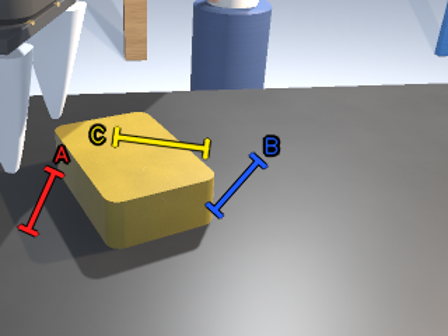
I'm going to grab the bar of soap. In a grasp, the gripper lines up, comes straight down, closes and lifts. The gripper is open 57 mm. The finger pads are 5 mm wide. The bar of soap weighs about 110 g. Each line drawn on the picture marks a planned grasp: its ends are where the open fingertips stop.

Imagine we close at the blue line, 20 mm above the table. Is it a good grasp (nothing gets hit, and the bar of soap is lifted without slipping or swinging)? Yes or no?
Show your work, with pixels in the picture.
Open fingertips: (214, 210) and (258, 160)
Way in: clear.
Between the pads: nothing. They close 7 mm to the side of it.
Answer: No
